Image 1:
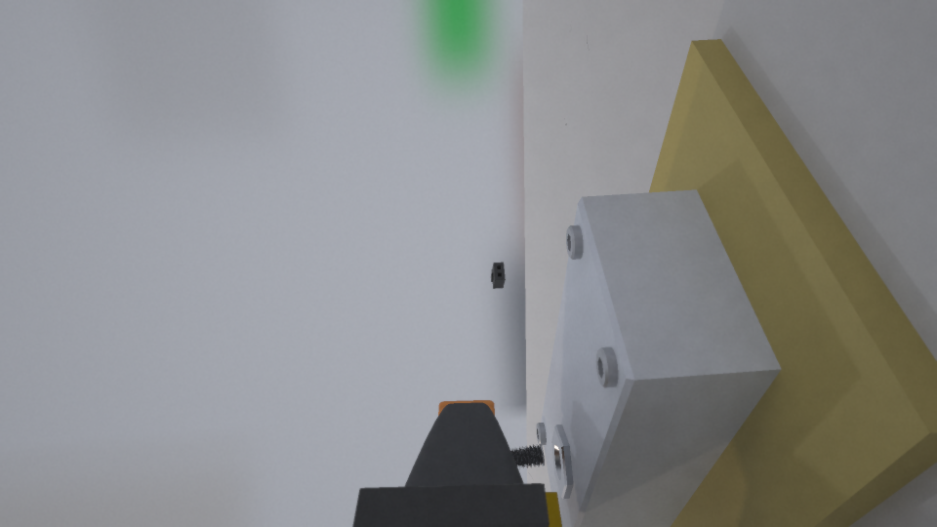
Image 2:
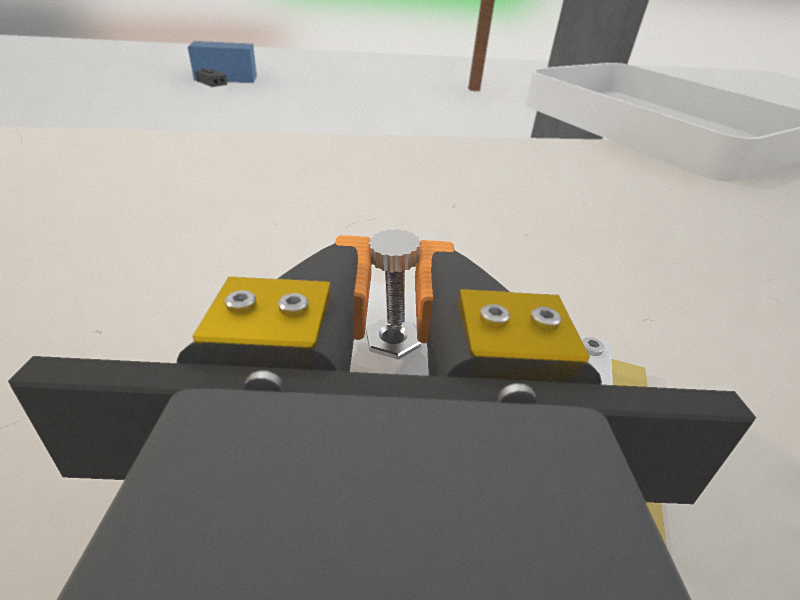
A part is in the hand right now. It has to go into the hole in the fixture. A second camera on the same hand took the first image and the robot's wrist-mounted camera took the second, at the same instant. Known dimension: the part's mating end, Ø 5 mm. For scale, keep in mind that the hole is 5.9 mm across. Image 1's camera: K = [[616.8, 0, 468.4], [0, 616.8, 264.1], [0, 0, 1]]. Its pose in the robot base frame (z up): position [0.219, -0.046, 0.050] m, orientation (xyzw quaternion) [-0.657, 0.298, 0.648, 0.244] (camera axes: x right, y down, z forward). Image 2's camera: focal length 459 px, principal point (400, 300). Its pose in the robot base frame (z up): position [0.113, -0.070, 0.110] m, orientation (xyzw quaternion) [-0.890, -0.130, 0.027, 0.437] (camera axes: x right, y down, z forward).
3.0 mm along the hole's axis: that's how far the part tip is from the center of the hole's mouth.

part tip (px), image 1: (542, 454)
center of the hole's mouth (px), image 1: (557, 461)
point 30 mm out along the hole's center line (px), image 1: (420, 472)
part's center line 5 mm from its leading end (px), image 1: (520, 457)
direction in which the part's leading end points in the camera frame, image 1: [0.99, -0.13, 0.01]
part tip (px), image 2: (395, 321)
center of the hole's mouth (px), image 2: (393, 334)
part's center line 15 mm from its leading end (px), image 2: (395, 274)
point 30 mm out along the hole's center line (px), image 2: (400, 235)
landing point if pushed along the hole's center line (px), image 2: (395, 329)
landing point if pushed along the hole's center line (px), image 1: (556, 453)
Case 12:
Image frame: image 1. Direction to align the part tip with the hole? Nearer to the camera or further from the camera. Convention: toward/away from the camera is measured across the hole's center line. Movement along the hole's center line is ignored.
nearer
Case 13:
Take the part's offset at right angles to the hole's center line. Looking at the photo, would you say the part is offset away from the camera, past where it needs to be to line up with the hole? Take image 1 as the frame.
Yes
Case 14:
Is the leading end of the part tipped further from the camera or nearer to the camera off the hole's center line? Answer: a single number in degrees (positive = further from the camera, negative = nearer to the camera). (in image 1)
-3
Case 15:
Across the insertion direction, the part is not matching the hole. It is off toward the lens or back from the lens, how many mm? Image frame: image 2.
Back from the lens, 1.9 mm.
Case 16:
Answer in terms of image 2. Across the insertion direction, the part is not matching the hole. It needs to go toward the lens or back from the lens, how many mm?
Toward the lens, 1.9 mm.
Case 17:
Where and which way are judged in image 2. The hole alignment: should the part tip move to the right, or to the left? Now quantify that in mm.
0.4 mm left
